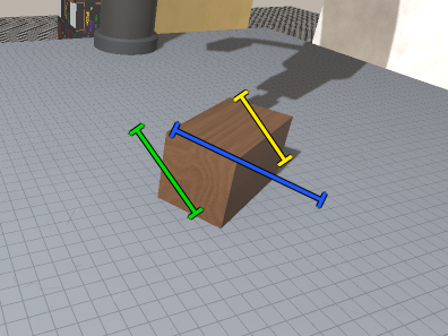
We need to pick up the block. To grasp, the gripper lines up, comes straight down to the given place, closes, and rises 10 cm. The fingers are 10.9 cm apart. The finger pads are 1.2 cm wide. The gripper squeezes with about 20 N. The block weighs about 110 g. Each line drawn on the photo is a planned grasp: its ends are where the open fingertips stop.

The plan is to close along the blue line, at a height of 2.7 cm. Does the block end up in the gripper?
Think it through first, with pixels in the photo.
Open fingertips: (174, 129) and (321, 200)
Way in: clear.
The fingers overlap it by 2.1 cm from their tips.
Width at the pads: 4.8 cm
Once gripped, the pads press on it about 5° from head-on.
Weight: about 110 g
Center of mass: (225, 156), 0.4 cm horizontally from the middle of where it's gripped
The pads can hold that.
Answer: Yes.
